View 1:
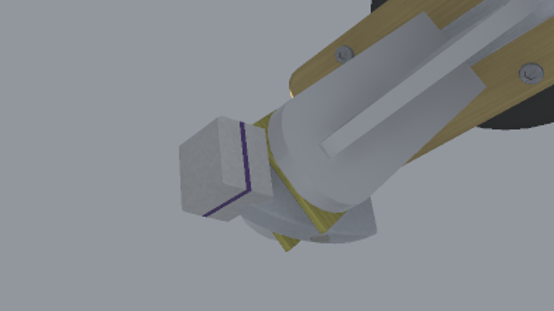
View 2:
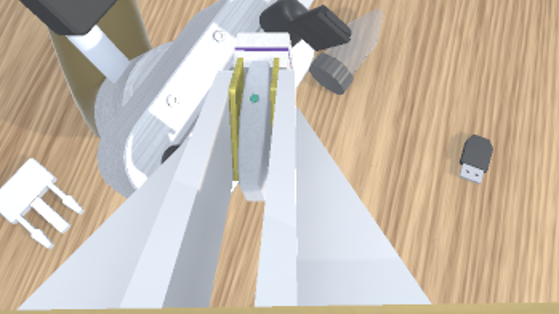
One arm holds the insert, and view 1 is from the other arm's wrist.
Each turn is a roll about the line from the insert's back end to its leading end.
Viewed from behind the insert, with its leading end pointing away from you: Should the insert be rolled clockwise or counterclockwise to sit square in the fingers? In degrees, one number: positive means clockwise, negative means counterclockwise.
4

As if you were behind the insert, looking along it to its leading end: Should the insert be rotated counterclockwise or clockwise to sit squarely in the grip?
Clockwise

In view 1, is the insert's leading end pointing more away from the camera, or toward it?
Toward
